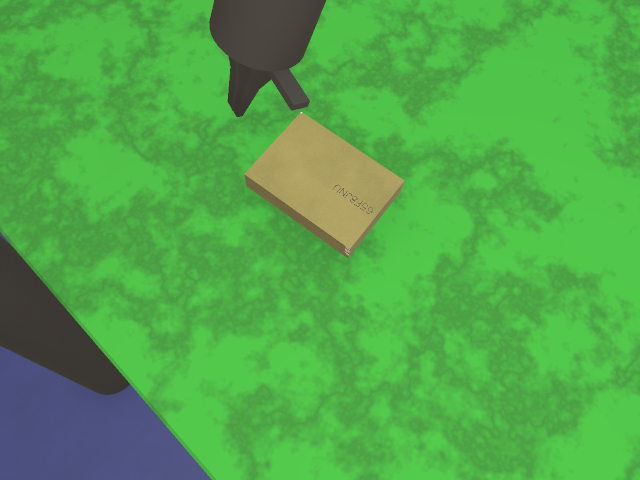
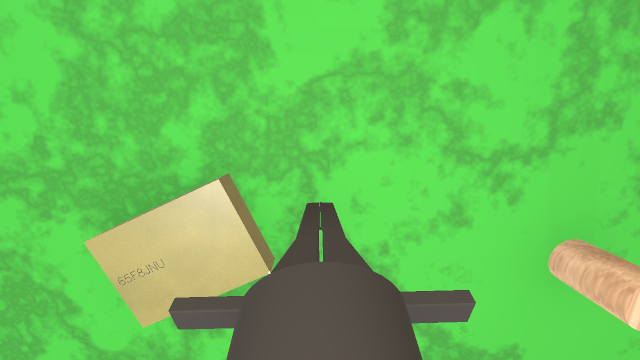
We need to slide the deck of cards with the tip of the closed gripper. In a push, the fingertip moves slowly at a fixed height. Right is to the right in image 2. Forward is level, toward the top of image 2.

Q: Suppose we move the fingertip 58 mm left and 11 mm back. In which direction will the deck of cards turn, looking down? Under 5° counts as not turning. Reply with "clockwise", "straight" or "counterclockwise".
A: counterclockwise

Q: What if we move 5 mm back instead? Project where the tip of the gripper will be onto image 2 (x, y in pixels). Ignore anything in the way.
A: (319, 214)

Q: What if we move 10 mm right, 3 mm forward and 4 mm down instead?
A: (338, 198)

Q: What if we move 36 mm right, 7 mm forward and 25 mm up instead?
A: (398, 206)
